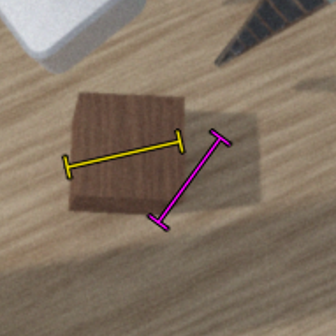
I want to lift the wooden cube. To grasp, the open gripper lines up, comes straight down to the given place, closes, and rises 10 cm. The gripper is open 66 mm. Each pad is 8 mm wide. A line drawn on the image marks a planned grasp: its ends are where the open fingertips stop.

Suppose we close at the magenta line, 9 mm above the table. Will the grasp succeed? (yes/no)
no
